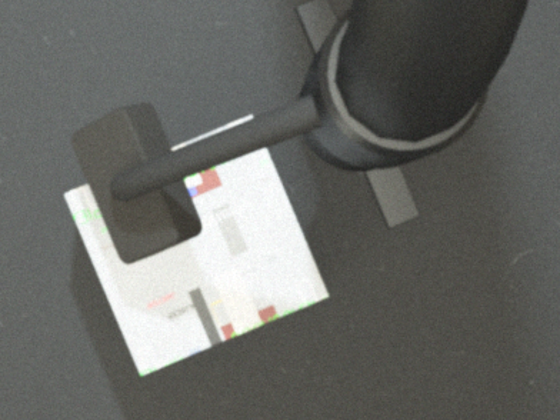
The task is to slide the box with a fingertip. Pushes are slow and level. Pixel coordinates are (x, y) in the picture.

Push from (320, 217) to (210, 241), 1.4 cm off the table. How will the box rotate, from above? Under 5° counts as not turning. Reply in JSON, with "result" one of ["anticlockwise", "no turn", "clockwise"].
{"result": "no turn"}

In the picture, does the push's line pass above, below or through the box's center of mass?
Through it

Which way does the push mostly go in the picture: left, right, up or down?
left
